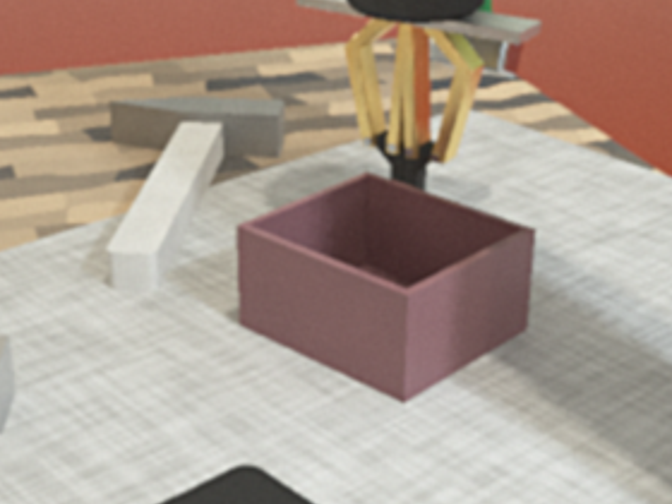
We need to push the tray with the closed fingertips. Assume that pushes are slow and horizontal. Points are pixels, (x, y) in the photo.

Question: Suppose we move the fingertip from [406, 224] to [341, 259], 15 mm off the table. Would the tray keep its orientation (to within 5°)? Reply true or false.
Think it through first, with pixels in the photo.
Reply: In the photo, it goes mostly left.
The center of mass is at [383, 289]. Projected to the push's height, it's at [383, 299].
The push's line passes above the center of mass.
Pushing left, above the center of mass, turns it counterclockwise.
Answer: false
